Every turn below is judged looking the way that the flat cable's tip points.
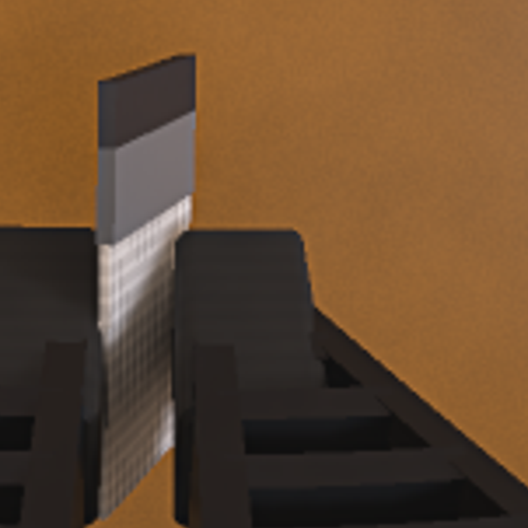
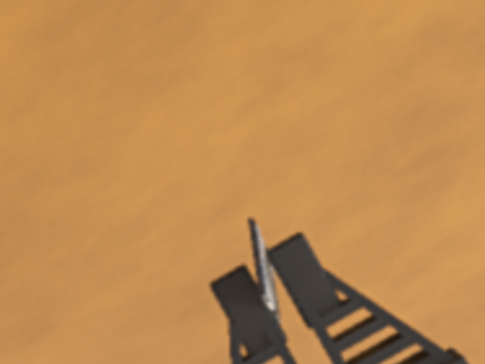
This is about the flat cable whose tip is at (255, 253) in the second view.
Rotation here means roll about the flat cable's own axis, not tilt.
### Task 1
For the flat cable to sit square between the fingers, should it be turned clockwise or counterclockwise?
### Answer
Clockwise
